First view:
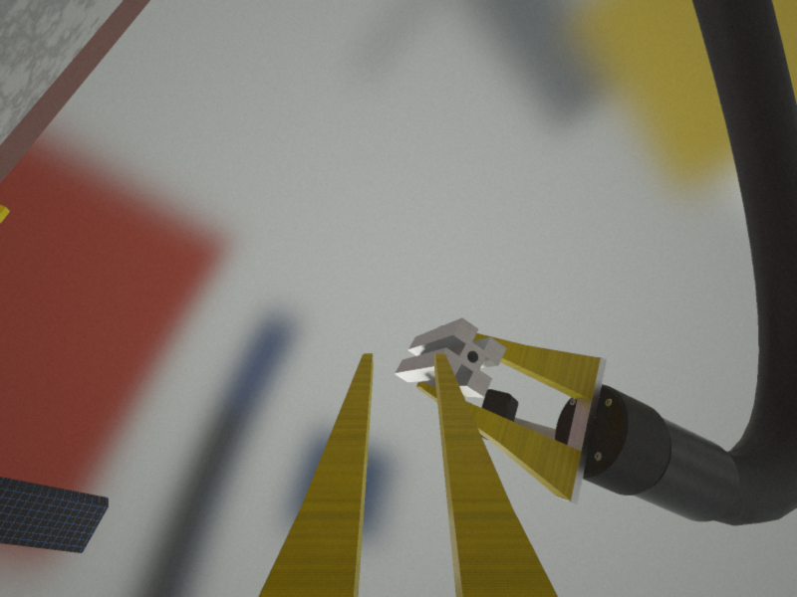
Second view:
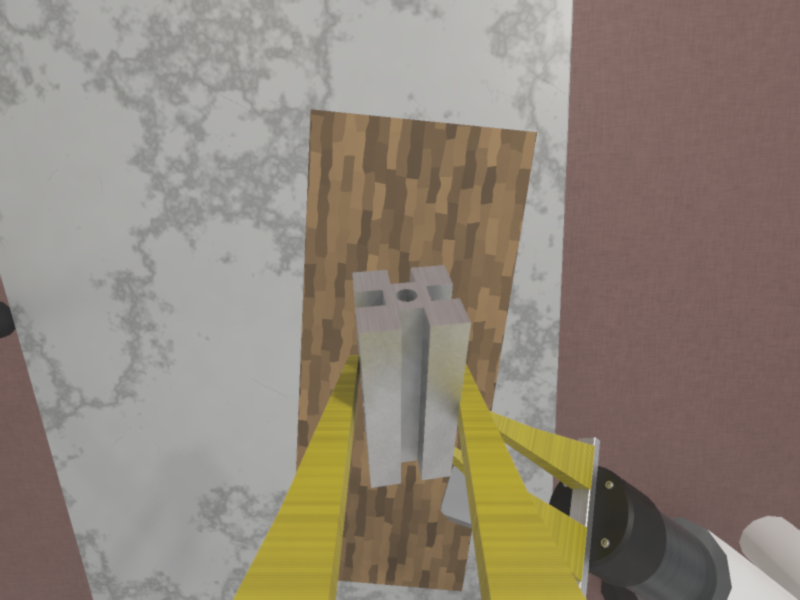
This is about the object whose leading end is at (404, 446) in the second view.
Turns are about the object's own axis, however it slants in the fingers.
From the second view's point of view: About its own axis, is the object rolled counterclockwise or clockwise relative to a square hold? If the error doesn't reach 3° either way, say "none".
counterclockwise
